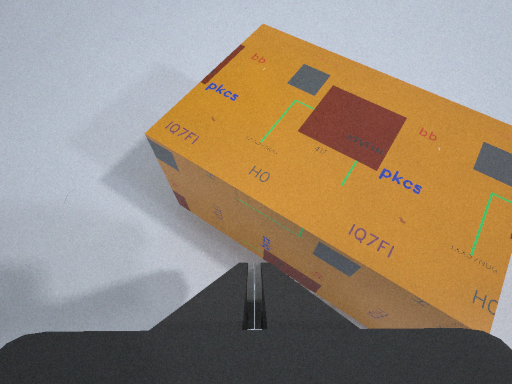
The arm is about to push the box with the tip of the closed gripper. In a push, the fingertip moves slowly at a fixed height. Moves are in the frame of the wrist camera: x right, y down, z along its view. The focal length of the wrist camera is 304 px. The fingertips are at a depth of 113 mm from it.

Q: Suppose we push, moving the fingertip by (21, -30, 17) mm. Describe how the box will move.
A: It slides along with almost no turn.

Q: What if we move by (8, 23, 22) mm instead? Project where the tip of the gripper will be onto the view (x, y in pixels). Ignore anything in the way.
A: (273, 313)

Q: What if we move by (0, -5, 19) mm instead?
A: (254, 251)

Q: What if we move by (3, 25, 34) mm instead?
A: (261, 306)
